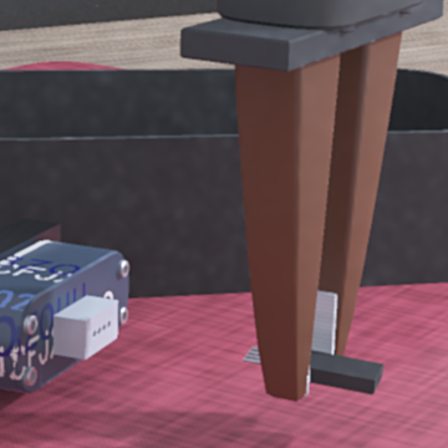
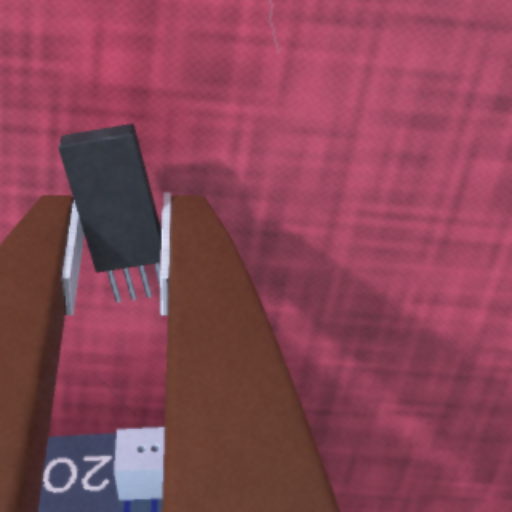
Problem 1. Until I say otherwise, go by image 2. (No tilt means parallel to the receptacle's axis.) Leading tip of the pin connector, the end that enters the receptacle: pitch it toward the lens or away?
Away

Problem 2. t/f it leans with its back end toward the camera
false

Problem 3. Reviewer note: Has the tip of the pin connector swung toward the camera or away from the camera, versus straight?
The tip has swung 5° toward the camera.

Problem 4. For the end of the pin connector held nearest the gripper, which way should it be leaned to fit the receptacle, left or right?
right
